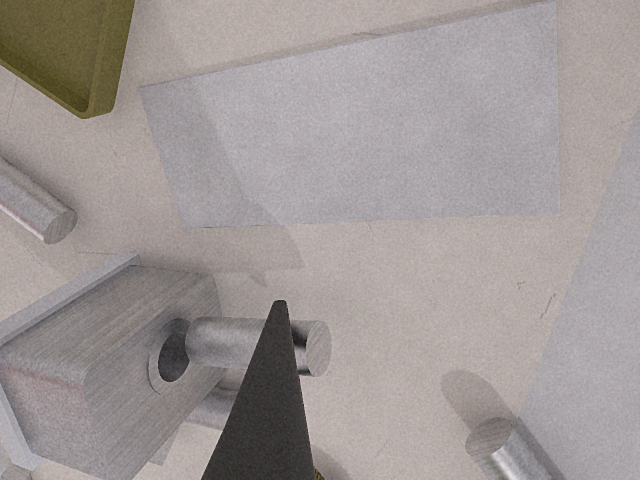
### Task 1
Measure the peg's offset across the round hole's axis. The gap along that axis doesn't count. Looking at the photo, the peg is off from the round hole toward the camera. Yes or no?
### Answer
No
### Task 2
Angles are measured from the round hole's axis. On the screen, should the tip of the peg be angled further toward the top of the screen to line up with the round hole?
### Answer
Yes
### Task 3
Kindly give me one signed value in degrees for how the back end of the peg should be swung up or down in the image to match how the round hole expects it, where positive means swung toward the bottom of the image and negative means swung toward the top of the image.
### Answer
+5°
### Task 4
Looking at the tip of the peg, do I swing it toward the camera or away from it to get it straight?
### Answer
Toward
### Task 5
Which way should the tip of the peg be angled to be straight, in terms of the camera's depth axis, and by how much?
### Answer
Toward the camera, 7°
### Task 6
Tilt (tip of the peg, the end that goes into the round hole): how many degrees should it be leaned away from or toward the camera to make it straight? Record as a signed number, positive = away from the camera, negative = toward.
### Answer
-7°
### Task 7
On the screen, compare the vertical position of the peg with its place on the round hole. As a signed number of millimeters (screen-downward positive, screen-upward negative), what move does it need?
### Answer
+8 mm
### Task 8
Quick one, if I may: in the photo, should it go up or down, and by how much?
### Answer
Down, 8 mm
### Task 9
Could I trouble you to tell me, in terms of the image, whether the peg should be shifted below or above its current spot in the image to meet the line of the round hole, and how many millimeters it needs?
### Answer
Below, 8 mm
